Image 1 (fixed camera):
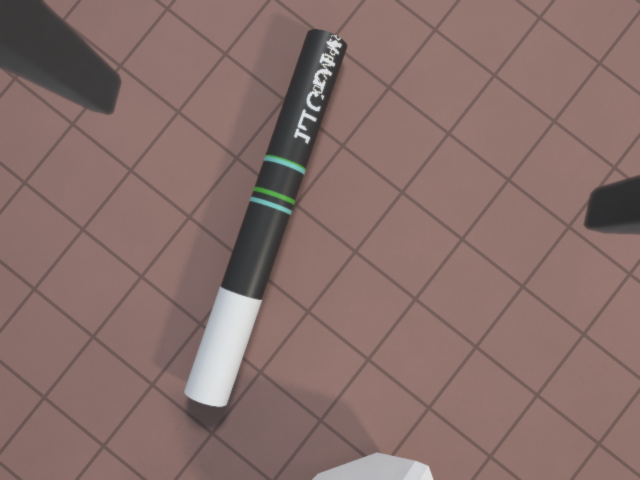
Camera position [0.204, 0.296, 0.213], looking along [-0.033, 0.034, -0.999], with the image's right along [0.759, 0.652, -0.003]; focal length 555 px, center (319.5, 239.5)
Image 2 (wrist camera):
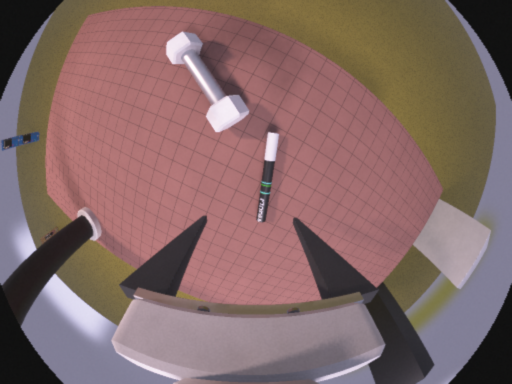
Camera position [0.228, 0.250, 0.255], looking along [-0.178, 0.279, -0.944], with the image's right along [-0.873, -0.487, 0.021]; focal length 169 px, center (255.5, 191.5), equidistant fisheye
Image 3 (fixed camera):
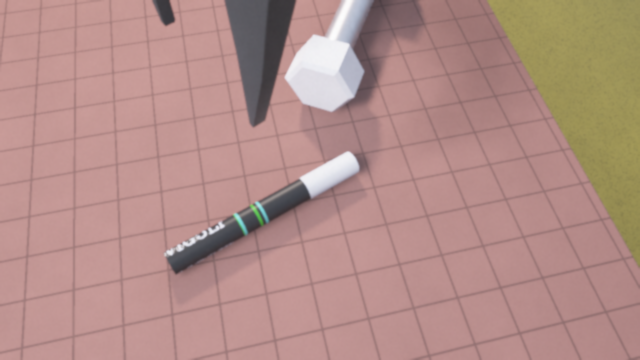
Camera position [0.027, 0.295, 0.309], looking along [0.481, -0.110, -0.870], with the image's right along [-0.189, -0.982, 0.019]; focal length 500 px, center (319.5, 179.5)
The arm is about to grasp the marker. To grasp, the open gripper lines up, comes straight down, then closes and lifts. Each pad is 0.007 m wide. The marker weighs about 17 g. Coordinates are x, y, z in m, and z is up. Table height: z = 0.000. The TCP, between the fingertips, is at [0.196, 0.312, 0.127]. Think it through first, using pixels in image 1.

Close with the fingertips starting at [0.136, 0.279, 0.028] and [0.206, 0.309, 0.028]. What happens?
Open fingertips: [136, 171] and [352, 241]
Their height above the table: 0.028 m
Way in: clear.
Between the pads: nothing. They close 0.012 m short of it.
Answer: The fingers miss it, and close on air.
